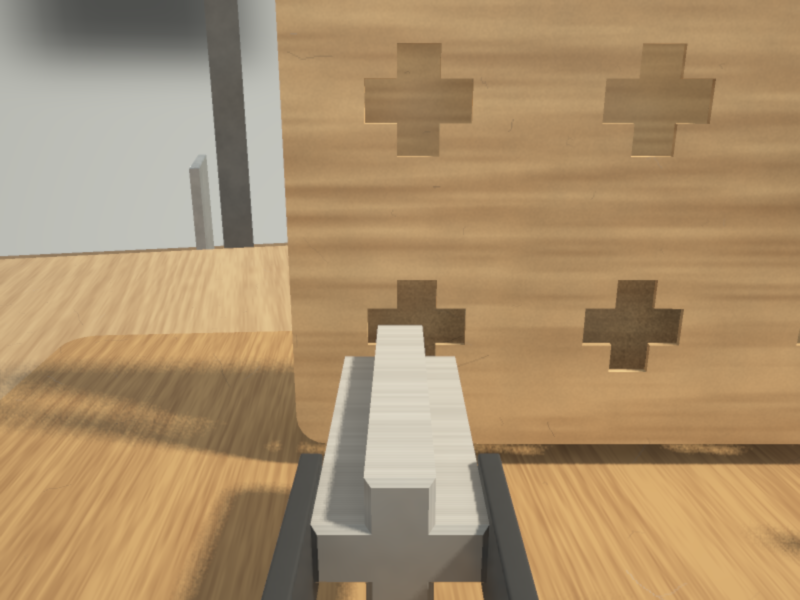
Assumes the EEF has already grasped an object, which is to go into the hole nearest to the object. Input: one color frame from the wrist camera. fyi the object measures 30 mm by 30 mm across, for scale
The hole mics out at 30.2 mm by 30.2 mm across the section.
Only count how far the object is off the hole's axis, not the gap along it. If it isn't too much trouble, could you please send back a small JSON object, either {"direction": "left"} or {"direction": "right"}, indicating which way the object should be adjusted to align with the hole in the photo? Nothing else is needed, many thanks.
{"direction": "right"}
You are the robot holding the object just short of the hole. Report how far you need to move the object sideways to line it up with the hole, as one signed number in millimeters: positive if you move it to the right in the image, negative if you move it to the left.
+5.3 mm
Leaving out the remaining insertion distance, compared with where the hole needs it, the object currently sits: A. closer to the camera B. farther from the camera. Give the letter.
B
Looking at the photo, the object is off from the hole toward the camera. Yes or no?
No
